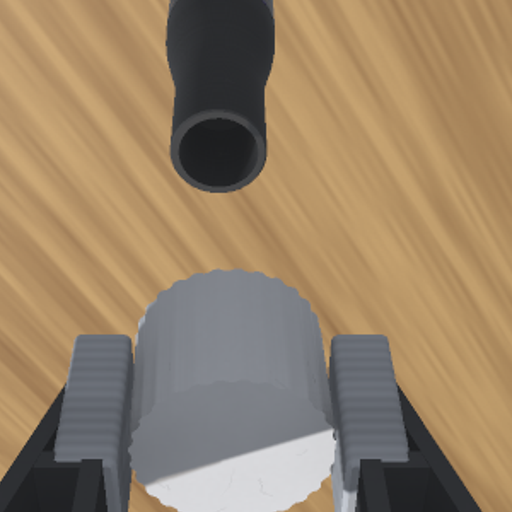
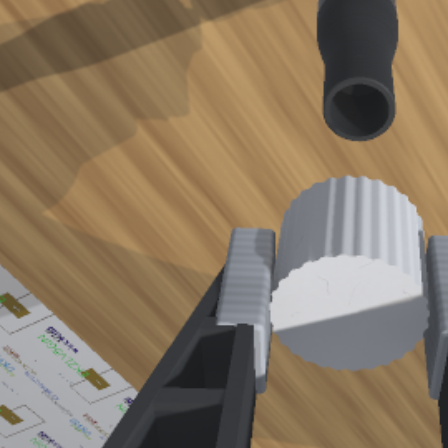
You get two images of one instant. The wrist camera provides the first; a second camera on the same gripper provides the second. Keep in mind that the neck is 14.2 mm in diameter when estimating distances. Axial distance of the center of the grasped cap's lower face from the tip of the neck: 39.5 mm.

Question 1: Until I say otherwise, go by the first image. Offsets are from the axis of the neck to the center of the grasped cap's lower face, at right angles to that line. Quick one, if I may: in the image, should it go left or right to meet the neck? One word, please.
left
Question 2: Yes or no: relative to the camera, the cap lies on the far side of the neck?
Yes
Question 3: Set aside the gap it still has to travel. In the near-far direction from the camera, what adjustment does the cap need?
Move it nearer the camera.
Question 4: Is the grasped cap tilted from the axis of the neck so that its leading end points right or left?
left
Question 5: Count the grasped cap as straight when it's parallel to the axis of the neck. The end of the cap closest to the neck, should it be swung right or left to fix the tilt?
It should be swung right.
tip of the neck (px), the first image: [218, 153]
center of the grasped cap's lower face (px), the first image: [228, 341]
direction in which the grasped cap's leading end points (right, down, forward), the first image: [-0.03, -0.64, 0.77]
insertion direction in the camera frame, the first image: [0.00, -0.64, 0.77]
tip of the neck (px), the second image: [359, 110]
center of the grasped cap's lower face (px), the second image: [352, 234]
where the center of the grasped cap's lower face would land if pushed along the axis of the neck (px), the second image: [351, 105]
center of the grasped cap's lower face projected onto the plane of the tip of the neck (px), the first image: [229, 160]
